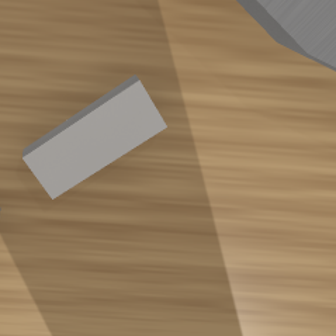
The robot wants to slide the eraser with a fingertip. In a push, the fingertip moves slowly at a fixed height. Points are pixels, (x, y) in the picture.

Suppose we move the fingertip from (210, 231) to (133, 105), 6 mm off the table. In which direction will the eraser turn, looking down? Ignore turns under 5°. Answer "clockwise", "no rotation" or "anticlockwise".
anticlockwise
